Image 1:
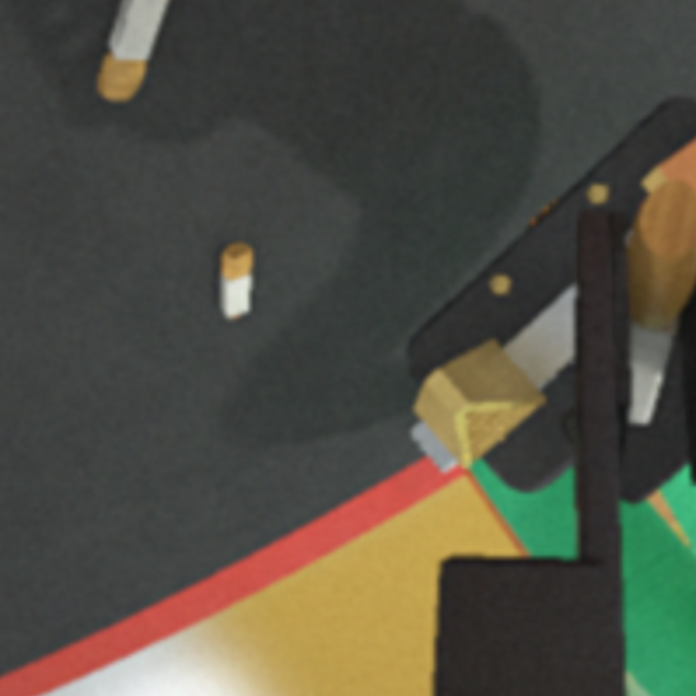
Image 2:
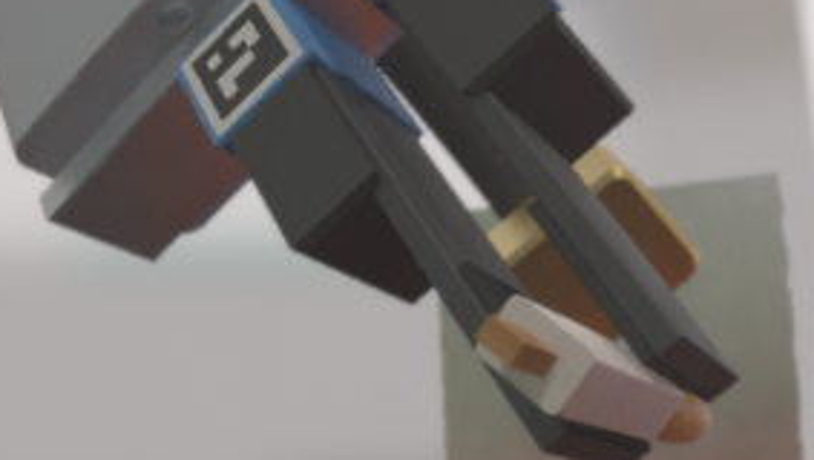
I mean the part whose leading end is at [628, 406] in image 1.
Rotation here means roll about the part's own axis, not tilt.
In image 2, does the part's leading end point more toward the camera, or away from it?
Toward
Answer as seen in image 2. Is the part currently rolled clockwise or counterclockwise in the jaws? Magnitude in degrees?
15° counterclockwise
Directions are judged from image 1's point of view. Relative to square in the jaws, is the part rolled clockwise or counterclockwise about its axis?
Clockwise
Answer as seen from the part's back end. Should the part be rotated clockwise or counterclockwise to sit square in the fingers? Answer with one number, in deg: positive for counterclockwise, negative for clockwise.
15
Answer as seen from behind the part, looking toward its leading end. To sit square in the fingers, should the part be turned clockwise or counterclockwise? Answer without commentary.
Counterclockwise
